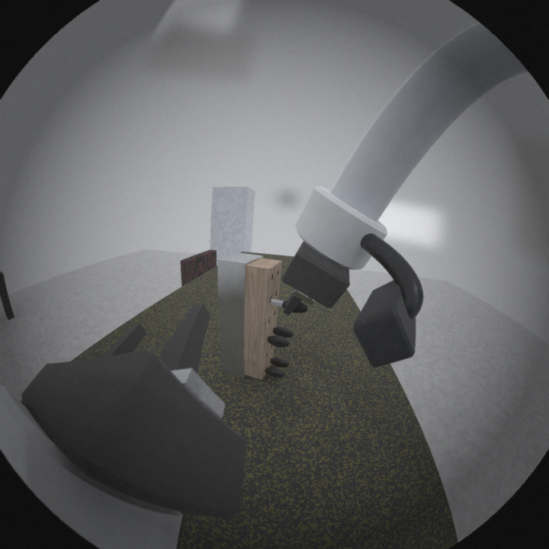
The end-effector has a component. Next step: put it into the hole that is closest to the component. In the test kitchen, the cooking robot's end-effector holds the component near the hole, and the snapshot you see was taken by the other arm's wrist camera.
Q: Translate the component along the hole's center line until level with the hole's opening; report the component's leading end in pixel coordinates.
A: [268, 301]
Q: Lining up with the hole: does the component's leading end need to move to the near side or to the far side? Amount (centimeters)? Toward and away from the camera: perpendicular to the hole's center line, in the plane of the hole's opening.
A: Unclear from this view: probably between 0.2 cm to the far side and 2.0 cm to the far side. A closer look or another angle would help.
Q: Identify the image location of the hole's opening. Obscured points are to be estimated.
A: [270, 299]
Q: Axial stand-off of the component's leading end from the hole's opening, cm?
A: 0.3 cm
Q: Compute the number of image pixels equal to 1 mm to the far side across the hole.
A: 0.2
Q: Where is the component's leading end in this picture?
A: [271, 302]
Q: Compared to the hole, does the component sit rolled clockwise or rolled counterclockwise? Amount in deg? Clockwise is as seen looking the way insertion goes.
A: Unclear from this view: probably between 43° clockwise and 28° counterclockwise. A closer look or another angle would help.
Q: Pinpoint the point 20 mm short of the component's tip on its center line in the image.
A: [288, 305]
